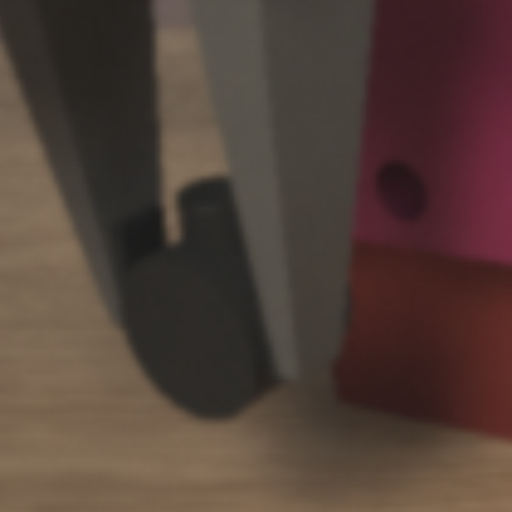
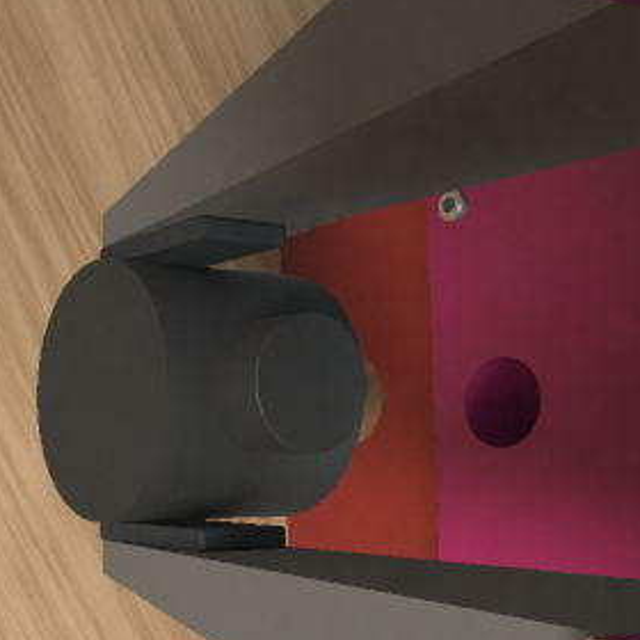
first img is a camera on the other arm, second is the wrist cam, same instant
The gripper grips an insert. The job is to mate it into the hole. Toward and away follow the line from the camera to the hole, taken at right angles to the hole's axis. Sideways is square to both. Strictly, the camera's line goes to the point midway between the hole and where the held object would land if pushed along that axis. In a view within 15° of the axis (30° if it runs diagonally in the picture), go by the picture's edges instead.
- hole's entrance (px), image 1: (400, 191)
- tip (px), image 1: (324, 253)
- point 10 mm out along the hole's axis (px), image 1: (369, 211)
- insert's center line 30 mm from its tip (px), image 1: (212, 323)
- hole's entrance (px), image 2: (501, 402)
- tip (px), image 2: (350, 398)
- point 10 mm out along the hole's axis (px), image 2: (446, 400)
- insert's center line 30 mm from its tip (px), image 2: (147, 392)
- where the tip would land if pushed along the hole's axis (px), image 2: (486, 403)
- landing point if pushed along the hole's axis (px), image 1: (402, 203)
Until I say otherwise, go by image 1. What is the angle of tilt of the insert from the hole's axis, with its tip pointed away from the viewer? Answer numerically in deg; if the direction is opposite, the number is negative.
0
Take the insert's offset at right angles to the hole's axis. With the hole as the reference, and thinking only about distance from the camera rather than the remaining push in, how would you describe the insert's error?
Further from the camera than the target
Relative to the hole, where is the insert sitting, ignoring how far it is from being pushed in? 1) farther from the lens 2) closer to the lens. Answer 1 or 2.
1
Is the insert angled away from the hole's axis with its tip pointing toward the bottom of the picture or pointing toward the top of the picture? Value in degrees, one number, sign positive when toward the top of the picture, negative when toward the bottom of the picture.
0
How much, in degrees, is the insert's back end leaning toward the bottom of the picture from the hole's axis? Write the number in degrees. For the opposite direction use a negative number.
0
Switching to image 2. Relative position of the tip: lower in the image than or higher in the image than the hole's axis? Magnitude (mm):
0 mm
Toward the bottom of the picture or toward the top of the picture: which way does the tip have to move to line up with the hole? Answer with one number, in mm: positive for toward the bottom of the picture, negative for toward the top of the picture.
0
